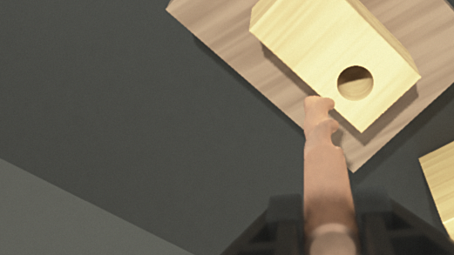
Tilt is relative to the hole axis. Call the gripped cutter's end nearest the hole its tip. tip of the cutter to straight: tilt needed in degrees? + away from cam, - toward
-8°

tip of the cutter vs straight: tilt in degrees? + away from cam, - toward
+8°

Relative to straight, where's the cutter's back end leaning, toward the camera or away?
It's leaning toward the camera.

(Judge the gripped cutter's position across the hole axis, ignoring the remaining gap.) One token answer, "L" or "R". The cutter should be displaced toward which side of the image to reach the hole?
R

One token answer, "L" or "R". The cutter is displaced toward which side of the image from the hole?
L

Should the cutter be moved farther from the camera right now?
Yes
